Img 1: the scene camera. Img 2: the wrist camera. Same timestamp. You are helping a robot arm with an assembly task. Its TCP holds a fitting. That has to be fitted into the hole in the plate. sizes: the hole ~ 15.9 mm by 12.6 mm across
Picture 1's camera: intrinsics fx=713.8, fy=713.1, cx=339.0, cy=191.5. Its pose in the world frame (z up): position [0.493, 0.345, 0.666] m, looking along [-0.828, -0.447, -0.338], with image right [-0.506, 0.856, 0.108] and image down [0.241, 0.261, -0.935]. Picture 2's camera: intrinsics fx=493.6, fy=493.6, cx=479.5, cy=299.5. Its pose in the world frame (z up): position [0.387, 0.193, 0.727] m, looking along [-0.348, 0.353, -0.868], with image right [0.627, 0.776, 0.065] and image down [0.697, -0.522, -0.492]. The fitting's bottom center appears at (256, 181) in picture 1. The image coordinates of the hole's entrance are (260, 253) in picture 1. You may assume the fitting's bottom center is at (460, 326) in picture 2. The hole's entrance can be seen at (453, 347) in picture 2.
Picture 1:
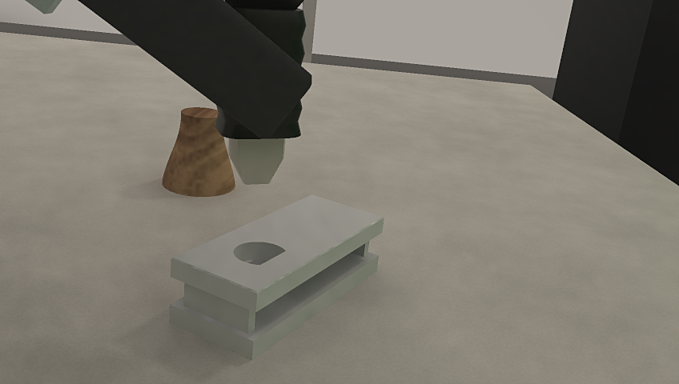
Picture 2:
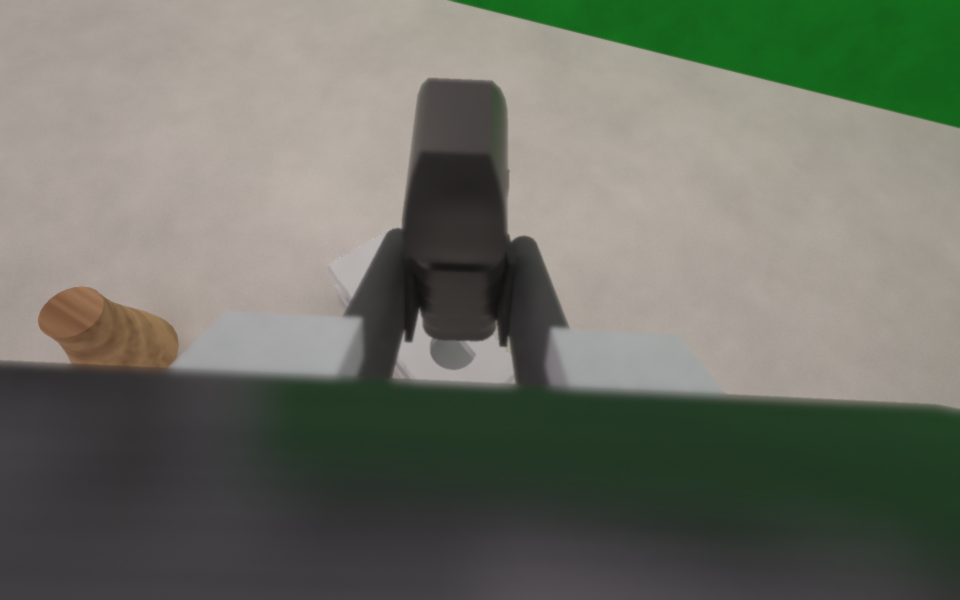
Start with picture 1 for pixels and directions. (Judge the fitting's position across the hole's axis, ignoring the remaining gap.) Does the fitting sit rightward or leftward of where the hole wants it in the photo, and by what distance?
Leftward, 2.8 mm

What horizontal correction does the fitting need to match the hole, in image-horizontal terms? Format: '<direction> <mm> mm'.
right 2.8 mm

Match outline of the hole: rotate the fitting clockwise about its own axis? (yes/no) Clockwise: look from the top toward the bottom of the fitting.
no

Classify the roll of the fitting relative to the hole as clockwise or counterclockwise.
clockwise

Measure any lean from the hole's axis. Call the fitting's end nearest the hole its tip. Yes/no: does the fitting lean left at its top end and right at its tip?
yes

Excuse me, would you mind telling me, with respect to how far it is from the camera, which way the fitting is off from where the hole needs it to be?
Too near the camera

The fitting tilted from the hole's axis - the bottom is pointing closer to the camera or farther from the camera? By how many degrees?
1 deg closer
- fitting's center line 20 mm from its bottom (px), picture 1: (258, 111)
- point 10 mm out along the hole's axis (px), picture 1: (262, 221)
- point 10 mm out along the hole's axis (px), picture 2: (453, 334)
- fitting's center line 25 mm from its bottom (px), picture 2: (460, 284)
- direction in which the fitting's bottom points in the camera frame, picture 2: [-0.03, 0.46, 0.89]
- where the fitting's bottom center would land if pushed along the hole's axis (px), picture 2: (458, 357)
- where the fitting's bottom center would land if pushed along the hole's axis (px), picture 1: (250, 256)
